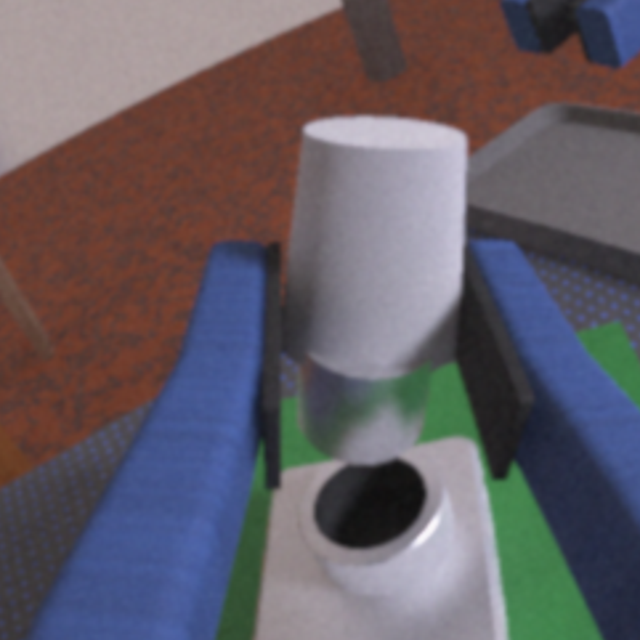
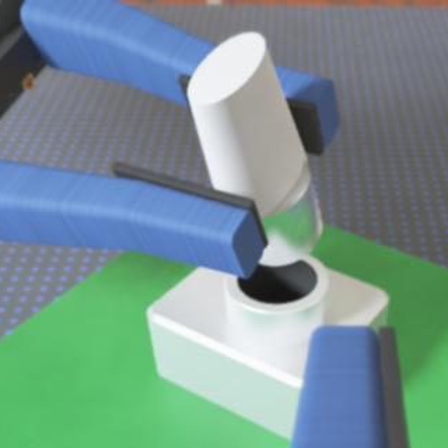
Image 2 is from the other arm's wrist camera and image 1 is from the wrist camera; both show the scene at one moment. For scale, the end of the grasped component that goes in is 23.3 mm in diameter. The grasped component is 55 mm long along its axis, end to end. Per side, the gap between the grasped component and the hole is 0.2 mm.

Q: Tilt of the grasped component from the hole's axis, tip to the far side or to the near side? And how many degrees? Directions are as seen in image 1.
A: Far side, 5°
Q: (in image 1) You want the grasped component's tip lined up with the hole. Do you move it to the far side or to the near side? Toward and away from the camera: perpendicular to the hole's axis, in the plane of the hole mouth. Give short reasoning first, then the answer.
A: Image 1: tip at (359, 419), hole at (369, 500)
Image 2: tip at (280, 232), hole at (277, 278)
Let g be the gap along the axis, d the offset away from image 1's camera, and s the offset to the right in image 1
s ≈ 4.3 mm
In image 1 it looks 14.4 mm out along the axis: 0.63 g + 0.78 d - 0.02 s = 14.4
In image 2 it looks 12.5 mm out along the axis: 0.79 g - 0.2 d - 0.58 s = 12.5
Solving: g = 19.7 mm, d = 2.7 mm
So: Near side
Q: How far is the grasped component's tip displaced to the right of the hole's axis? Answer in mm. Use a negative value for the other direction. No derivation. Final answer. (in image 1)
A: 4.3
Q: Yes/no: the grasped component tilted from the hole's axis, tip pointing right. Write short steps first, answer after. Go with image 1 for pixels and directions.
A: Tip at (359, 419)
50 mm back along its center line: (383, 167)
If it were straight, that would be at (264, 183)
The difference has a component of 113.6 px right
At about 6.96 px/mm, that's 113.6 / 6.96 = 16.3 mm
Its tail end leans asin(16.3 / 50) = 19° that way, so its tip points left
So: No
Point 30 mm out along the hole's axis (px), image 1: (325, 400)
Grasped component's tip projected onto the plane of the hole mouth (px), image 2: (281, 289)
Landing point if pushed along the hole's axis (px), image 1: (385, 482)
